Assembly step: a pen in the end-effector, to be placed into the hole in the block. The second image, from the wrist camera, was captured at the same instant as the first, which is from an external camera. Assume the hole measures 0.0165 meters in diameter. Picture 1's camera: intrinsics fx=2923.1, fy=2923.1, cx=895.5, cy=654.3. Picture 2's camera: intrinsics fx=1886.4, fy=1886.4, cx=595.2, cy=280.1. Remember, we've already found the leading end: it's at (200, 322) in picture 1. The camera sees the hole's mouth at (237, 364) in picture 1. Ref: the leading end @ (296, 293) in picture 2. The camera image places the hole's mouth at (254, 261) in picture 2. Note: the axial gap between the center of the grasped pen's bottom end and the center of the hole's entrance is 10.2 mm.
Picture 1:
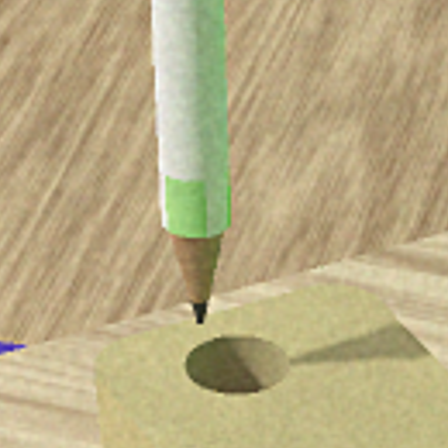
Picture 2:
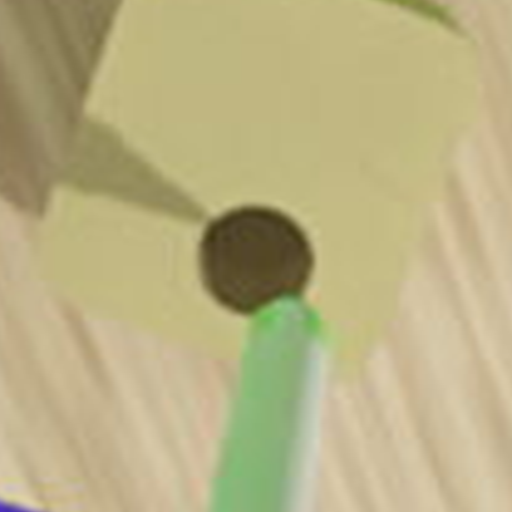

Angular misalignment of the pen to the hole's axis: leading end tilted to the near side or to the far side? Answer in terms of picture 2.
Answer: near side
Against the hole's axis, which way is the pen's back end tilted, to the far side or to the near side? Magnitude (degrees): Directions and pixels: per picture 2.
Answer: far side, 2°
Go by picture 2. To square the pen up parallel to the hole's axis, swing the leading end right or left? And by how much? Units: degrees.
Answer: left, 3°
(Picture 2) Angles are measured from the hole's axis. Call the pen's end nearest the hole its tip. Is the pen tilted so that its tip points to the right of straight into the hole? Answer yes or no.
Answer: yes
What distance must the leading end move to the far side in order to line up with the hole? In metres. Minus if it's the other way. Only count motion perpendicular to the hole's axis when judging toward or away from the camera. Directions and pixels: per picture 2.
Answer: -0.001
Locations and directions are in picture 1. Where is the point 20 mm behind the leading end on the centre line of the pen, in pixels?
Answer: (196, 208)
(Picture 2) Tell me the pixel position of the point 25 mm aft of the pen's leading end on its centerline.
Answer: (285, 358)
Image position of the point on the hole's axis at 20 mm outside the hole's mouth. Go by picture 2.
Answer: (251, 303)
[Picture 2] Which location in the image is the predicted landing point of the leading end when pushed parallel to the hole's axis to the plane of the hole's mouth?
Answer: (297, 272)
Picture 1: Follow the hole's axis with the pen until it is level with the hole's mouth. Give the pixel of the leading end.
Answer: (203, 376)
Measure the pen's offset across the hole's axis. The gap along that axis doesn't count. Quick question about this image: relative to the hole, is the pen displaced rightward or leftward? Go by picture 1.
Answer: It's displaced leftward.
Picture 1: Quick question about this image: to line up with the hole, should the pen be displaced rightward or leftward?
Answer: It should be displaced rightward.
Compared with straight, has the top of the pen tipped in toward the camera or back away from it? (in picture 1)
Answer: It has tipped 3 degrees back away from the camera.
